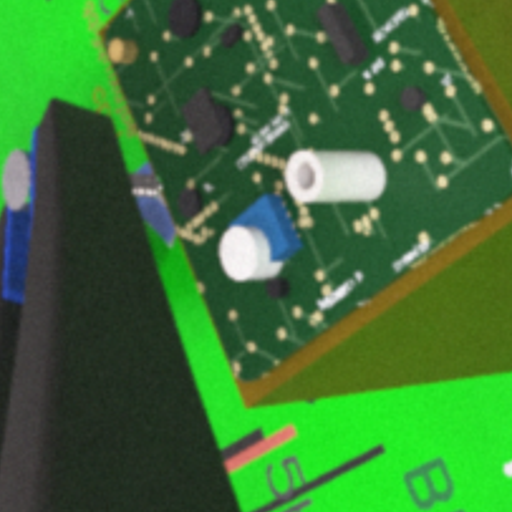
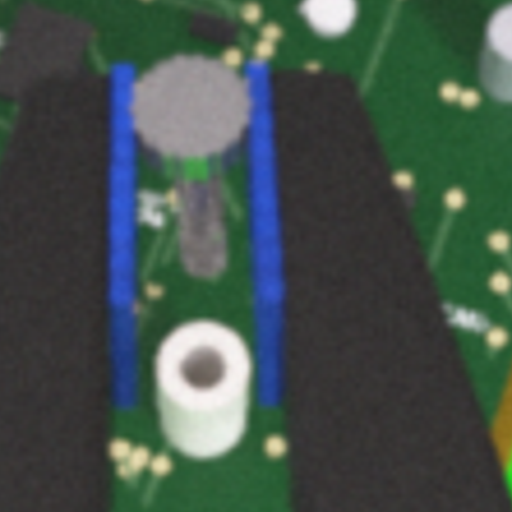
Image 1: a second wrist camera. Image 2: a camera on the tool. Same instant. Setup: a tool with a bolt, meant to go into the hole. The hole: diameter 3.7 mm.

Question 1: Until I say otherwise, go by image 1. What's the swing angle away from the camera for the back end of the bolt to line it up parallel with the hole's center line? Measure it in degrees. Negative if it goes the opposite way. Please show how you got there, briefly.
If it were straight, the bolt would be seen about 50° from end-on
It's seen about 57° from end-on
Its back end leans 57 - 50 = 7° away from the camera, so its tip points toward the camera
Final answer: -7
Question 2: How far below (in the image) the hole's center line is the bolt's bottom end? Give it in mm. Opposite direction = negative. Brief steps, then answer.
Tip at (154, 185), hole at (304, 176)
Gap along the axis ≈ 28.6 mm
Pushed straight in, it lands at (312, 185)
Its miss has a component of 8.9 px down in the image
Scale that way ≈ 7.36 px/mm
Offset = 8.9 / 7.36 = 1.2 mm
Final answer: 1.2
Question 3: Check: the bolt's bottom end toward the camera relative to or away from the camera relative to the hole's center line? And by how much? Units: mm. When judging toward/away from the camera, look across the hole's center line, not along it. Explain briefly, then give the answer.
Image 1: tip at (154, 185), hole at (304, 176)
Image 2: tip at (204, 259), hole at (203, 366)
Let g be the gap along the axis, d the offset away from image 1's camera, and s the offset downward in image 1
s ≈ 1.2 mm
In image 1 it looks 18.6 mm out along the axis: 0.69 g + 0.73 d = 18.6
In image 2 it looks 0.0 mm across the axis (right is positive): -0.64 d - 0.77 s = 0.0
Solving: g = 28.5 mm, d = -1.4 mm
Final answer: 1.4 mm toward
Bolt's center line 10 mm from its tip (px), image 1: (86, 182)
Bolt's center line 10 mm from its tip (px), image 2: (198, 186)
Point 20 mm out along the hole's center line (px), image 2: (204, 276)
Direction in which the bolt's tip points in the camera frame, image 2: [0.06, 0.52, 0.85]
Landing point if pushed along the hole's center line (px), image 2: (203, 390)
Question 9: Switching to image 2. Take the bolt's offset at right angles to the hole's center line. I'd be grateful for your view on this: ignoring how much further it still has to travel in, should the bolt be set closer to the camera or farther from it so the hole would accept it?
farther
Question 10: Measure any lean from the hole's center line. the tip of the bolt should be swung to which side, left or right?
left
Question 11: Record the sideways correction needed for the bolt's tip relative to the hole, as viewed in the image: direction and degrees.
Left, 3°
